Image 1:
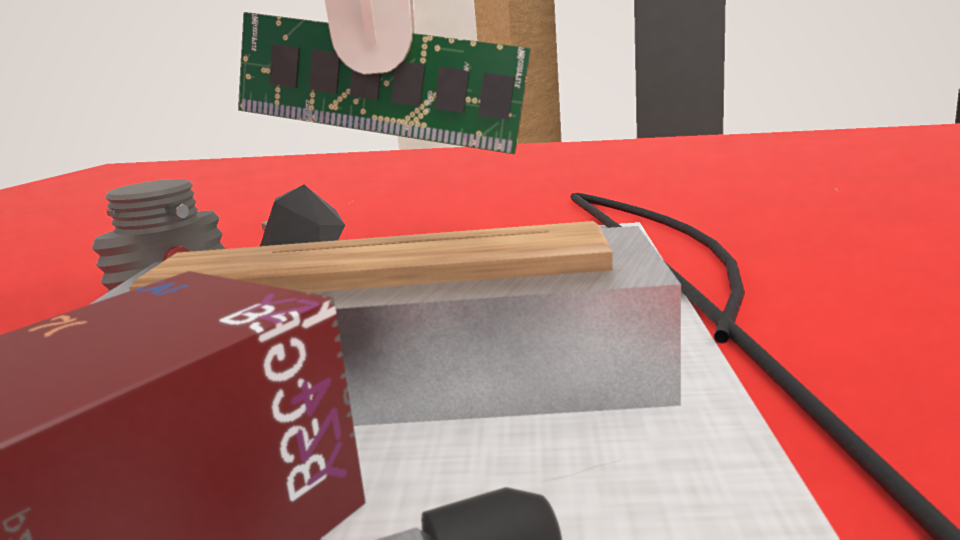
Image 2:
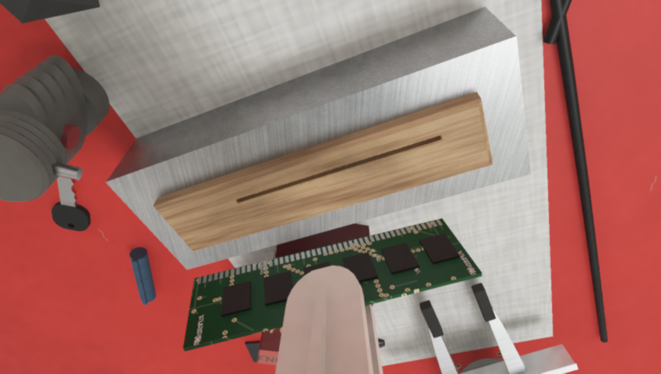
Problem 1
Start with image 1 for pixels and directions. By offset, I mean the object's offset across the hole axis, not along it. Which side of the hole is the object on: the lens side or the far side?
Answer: the lens side

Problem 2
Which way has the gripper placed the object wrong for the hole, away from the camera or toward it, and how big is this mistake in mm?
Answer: Toward the camera, 4 mm.

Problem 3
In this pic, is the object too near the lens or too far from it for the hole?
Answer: Too near

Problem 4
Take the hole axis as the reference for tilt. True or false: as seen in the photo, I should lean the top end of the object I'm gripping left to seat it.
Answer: True

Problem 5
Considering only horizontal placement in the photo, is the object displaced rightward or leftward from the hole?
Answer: It's displaced leftward.

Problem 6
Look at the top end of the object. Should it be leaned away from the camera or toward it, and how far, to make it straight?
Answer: Toward the camera, 2 degrees

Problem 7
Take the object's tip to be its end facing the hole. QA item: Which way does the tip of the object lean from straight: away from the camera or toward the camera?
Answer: The tip leans 2° toward the camera.
